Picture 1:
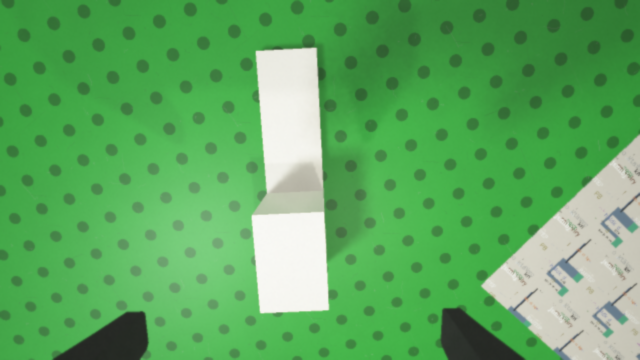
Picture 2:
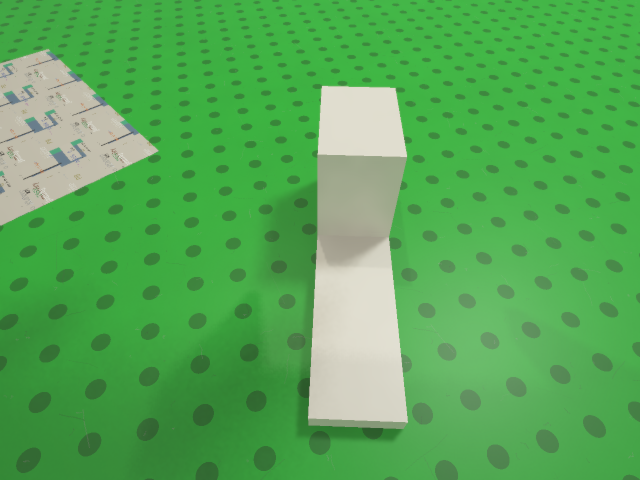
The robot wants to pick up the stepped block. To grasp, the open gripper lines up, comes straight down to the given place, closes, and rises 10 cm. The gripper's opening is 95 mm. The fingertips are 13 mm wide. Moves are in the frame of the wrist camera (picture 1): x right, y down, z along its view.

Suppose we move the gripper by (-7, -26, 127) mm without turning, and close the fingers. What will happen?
It's held firmly, and lifts cleanly.

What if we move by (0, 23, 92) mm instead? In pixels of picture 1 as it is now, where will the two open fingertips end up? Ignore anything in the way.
(224, 301) and (387, 299)

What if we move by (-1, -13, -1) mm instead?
(141, 290) and (439, 286)

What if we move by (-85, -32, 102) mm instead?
(90, 206) and (245, 204)

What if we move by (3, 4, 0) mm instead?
(156, 340) and (450, 337)
